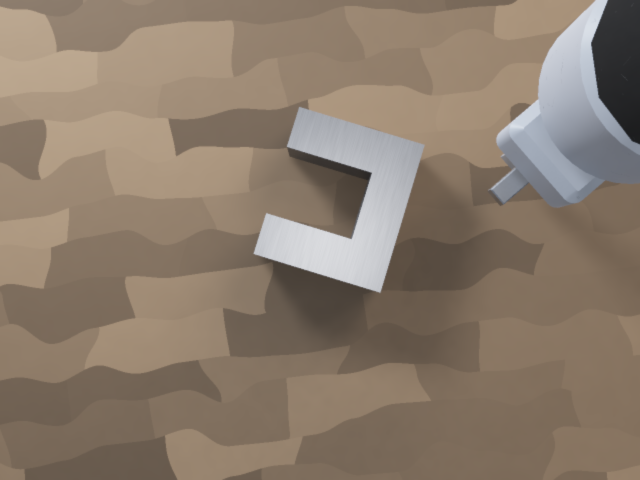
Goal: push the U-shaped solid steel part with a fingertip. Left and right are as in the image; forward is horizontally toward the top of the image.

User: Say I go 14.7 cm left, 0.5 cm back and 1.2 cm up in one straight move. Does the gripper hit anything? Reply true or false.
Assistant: true
